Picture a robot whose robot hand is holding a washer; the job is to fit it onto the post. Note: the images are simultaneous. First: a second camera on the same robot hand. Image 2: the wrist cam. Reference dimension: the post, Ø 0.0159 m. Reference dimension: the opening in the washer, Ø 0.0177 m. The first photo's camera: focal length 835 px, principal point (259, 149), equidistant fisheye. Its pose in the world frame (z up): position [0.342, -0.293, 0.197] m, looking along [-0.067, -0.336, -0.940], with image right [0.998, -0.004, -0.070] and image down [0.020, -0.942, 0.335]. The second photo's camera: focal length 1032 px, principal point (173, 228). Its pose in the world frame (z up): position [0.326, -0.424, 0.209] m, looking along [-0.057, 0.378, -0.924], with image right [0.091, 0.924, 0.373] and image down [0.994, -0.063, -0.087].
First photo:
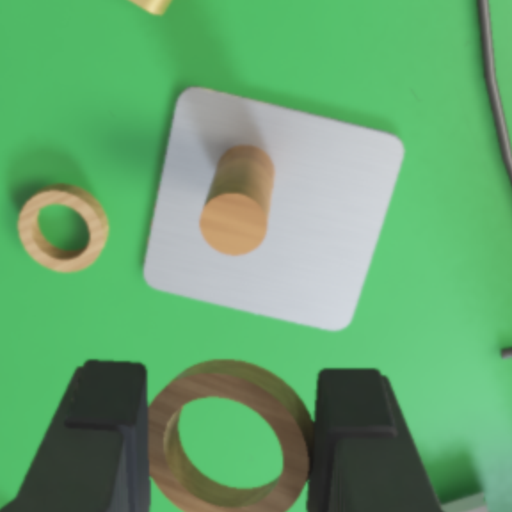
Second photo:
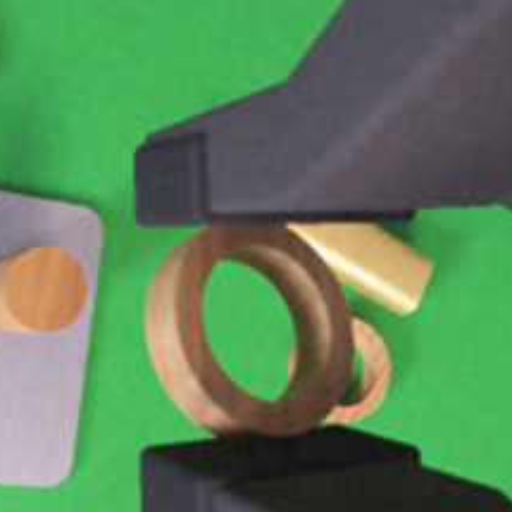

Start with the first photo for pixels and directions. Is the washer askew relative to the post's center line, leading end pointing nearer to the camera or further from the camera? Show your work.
Leading end at (234, 436)
10 mm back along its center line: (212, 466)
If it were straight, that would be at (228, 481)
The difference has a component of 9.4 px nearer to the camera
At about 5.24 px/mm, that's 9.4 / 5.24 = 1.8 mm
Its tail end leans asin(1.8 / 10) = 10° that way, so its leading end points further from the camera
Answer: Further

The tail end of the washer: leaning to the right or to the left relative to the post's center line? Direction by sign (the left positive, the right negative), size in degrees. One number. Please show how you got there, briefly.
Leading end at (234, 436)
10 mm back along its center line: (212, 466)
If it were straight, that would be at (228, 481)
The difference has a component of 17.8 px to the left
At about 7.28 px/mm, that's 17.8 / 7.28 = 2.4 mm
Its tail end leans asin(2.4 / 10) = 14° that way, so its leading end points to the right
Answer: 14

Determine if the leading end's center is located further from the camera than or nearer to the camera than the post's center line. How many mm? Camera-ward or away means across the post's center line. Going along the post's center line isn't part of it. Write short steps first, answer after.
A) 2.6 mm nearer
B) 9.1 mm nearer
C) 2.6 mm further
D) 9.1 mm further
The first photo: leading end at (234, 436), post at (233, 225)
The second photo: leading end at (236, 334), post at (46, 289)
Let g be the gap along the axis, d the offset away from the first photo's camera, and s the offset to the right in the first photo
s ≈ 7.5 mm
In the first photo it looks 30.6 mm out along the axis: 0.43 g + 0.9 d - 0.04 s = 30.6
In the second photo it looks 21.0 mm out along the axis: 0.26 g - 0.94 d - 0.21 s = 21.0
Solving: g = 77.3 mm, d = -2.6 mm
Answer: A

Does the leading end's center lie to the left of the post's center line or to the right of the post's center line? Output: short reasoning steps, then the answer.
Leading end at (234, 436), post at (233, 225)
Gap along the axis ≈ 77.4 mm
Pushed straight on, it lands at (267, 220)
Its miss has a component of 32.6 px to the right
Scale that way ≈ 4.35 px/mm
Offset = 32.6 / 4.35 = 7.5 mm
Answer: Right
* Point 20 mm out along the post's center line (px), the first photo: (223, 265)
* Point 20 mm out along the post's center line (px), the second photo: (77, 285)
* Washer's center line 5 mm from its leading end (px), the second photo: (262, 324)
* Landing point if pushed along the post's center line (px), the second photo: (56, 331)
